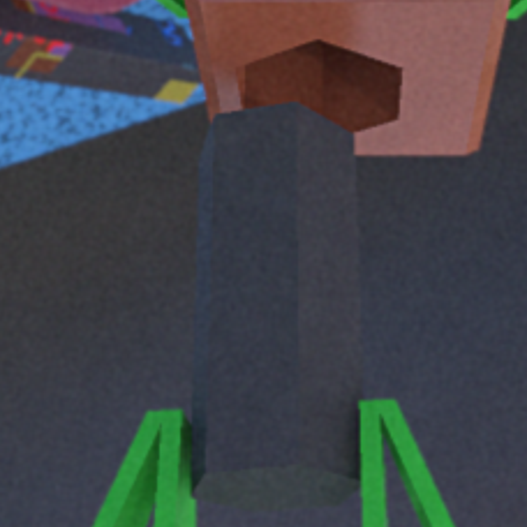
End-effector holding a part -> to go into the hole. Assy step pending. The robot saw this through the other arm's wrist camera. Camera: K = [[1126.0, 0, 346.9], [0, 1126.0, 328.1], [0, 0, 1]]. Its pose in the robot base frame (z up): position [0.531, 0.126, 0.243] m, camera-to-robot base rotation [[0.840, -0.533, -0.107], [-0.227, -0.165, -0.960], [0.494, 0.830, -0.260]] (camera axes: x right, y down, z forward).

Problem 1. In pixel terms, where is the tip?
(275, 146)
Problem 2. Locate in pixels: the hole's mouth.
(320, 94)
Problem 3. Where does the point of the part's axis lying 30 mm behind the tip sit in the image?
(276, 427)
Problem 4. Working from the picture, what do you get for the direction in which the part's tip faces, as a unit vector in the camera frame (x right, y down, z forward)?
[-0.03, -0.92, 0.40]
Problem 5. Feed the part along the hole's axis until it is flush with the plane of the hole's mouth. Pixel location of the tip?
(277, 102)
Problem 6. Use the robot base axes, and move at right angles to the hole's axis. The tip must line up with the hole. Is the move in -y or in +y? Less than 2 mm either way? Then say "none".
none
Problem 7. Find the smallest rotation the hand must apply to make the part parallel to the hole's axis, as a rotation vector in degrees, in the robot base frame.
[1, -2, 1]
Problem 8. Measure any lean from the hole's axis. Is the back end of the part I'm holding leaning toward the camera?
Yes.
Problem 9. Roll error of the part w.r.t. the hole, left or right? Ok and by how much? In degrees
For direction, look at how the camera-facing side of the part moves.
right, 17.0°
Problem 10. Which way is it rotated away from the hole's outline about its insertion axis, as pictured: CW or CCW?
CW
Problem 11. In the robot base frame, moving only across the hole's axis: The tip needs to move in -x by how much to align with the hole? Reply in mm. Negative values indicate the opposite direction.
-4.1
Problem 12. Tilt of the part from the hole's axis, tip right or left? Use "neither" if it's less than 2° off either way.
neither
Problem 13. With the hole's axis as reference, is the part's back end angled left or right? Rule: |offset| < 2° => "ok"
ok
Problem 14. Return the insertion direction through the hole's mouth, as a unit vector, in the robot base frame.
[0.46, -0.19, -0.87]
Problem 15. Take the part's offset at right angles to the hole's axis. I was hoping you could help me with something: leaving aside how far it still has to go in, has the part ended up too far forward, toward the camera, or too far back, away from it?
back
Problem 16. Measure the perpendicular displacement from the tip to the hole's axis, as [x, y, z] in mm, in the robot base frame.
[4.1, 0.3, 2.1]
